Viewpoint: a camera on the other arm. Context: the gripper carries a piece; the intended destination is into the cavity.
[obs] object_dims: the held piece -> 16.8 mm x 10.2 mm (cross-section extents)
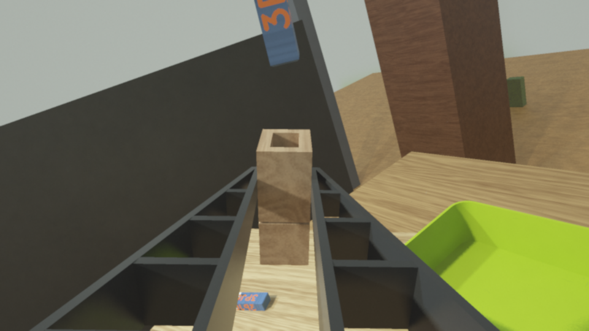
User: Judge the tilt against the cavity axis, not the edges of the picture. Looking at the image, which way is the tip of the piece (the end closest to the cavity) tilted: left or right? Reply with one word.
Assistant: right
